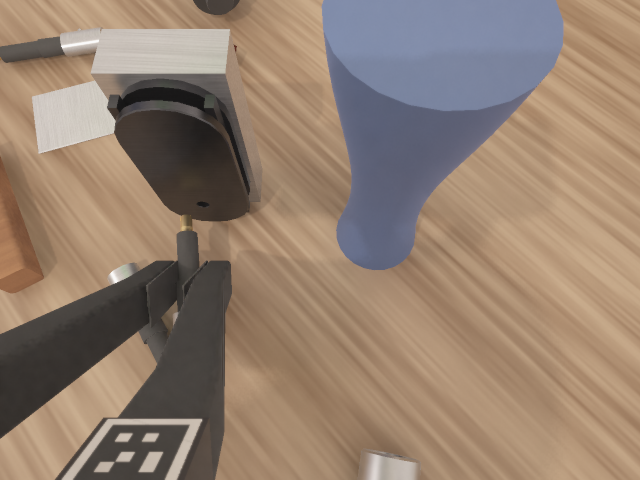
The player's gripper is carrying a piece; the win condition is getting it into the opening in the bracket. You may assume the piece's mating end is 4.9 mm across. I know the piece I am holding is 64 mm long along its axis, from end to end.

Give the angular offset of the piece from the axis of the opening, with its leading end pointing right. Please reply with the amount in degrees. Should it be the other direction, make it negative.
-9
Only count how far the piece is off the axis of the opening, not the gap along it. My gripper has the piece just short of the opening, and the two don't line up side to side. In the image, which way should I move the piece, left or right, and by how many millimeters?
Right, 6.4 mm
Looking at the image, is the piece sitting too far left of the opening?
Yes
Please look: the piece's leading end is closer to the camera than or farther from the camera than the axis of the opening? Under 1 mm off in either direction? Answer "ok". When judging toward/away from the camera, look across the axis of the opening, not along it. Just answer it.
ok
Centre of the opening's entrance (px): (203, 204)
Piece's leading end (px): (186, 216)
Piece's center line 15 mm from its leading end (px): (187, 249)
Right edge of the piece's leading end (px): (191, 216)
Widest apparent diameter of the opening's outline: 13 px
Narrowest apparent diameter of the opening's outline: 5 px
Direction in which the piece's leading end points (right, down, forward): [-0.16, -0.91, 0.38]
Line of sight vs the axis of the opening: 64°
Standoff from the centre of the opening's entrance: 6.8 mm
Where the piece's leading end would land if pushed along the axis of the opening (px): (187, 202)
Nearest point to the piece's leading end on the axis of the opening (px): (201, 218)
